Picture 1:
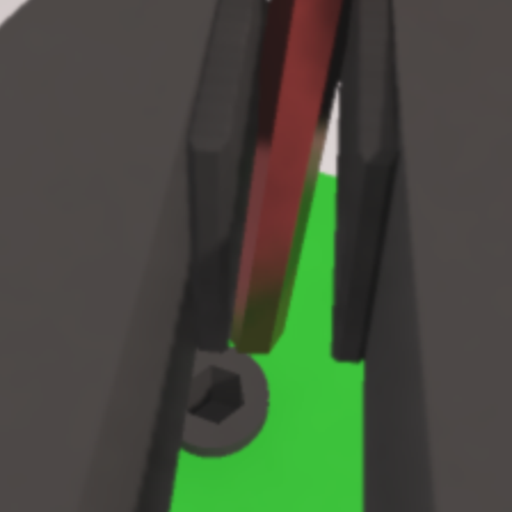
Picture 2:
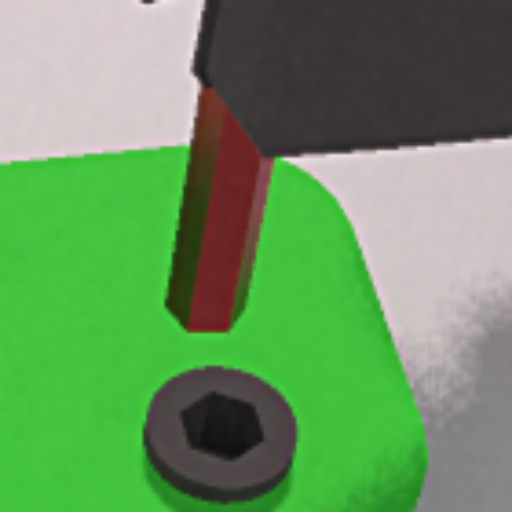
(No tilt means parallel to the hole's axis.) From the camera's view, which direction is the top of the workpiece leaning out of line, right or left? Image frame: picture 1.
Right

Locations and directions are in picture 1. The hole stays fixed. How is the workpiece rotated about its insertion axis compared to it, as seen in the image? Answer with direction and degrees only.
counterclockwise 20 degrees

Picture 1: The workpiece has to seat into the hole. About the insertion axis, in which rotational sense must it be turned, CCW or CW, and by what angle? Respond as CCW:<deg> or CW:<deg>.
CW:20

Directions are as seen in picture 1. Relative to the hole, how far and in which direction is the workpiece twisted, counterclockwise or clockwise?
It's twisted 20° counterclockwise.

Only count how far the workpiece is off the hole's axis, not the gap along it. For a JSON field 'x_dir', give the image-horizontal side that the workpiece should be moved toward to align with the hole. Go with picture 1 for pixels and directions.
left

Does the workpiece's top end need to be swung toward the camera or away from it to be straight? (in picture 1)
The top end needs to be swung away from the camera.

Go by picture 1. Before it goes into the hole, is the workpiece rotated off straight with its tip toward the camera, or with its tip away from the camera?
It's rotated with its tip away from the camera.

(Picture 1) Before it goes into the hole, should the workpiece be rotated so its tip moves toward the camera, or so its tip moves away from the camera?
It should be rotated so its tip moves toward the camera.
